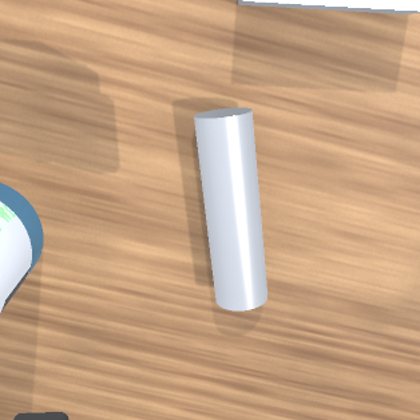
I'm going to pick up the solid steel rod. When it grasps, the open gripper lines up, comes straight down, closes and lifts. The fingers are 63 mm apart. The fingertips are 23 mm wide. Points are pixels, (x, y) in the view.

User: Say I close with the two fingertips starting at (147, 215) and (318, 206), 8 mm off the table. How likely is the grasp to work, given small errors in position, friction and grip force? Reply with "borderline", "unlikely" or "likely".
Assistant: likely
